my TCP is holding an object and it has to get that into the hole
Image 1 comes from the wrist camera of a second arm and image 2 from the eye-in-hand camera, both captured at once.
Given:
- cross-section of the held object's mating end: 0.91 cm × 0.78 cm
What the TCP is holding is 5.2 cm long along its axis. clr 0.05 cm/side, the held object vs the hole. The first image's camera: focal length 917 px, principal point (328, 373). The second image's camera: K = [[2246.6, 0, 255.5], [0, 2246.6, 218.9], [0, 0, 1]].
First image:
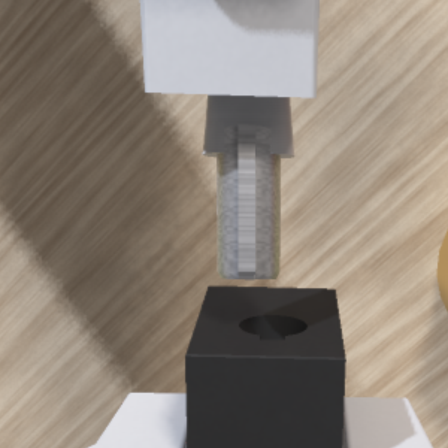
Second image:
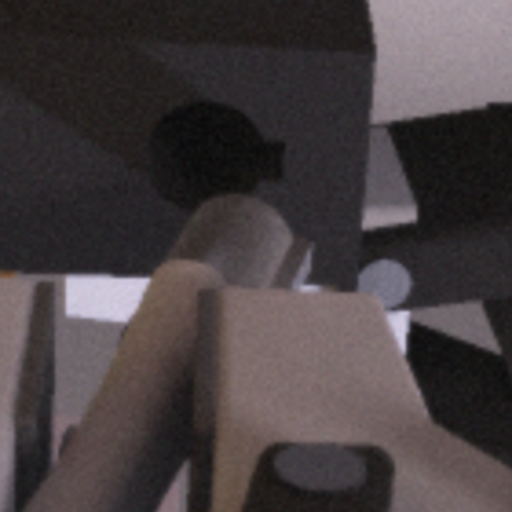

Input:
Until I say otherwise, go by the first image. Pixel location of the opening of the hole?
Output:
(273, 325)
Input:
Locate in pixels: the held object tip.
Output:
(248, 278)
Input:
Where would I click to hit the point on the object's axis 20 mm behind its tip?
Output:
(248, 113)
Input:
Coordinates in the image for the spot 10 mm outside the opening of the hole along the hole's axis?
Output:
(274, 249)
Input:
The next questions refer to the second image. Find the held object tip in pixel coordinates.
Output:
(242, 239)
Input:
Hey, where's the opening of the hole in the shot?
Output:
(205, 157)
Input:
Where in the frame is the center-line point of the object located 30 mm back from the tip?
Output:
(123, 458)
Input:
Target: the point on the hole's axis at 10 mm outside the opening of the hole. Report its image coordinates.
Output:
(204, 217)
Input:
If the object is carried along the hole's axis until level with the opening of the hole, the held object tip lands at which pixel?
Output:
(241, 198)
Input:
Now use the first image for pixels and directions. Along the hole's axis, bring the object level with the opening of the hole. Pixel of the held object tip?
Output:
(248, 331)
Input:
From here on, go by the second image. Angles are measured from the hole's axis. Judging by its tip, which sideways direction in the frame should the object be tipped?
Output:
Left
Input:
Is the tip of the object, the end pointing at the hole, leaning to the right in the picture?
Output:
Yes
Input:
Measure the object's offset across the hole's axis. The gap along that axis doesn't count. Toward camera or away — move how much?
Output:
3.2 mm toward the camera.
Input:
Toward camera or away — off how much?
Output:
3.2 mm away from the camera.
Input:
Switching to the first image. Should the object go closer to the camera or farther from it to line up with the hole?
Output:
Farther
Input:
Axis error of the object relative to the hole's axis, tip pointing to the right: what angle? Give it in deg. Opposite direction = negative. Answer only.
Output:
0
